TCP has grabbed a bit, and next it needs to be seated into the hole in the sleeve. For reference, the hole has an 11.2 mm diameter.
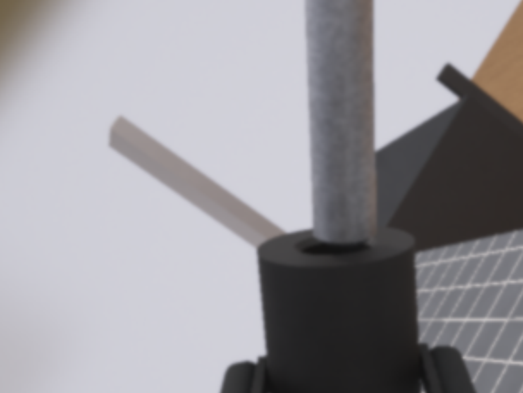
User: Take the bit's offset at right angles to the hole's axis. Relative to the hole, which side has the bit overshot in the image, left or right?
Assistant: Right

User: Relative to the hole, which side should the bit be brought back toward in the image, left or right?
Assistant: Left

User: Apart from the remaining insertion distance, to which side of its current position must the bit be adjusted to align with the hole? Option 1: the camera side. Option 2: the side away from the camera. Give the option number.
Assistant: 2

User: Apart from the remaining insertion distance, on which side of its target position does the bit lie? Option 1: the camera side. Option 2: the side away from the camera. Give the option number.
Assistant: 1

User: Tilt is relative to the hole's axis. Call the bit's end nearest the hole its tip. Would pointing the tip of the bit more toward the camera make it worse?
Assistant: No

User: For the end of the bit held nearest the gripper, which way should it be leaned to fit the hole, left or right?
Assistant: left

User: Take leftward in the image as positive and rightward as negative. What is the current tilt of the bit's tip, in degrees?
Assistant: 2.2°

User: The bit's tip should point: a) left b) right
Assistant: b
